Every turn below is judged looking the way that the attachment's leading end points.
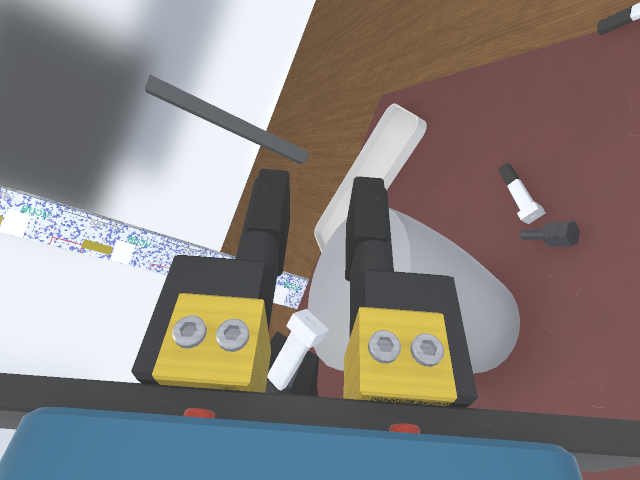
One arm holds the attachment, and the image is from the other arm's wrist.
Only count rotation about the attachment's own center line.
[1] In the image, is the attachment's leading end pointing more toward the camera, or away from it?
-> toward
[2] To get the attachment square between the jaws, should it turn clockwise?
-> yes
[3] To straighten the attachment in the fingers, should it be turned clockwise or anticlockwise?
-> clockwise
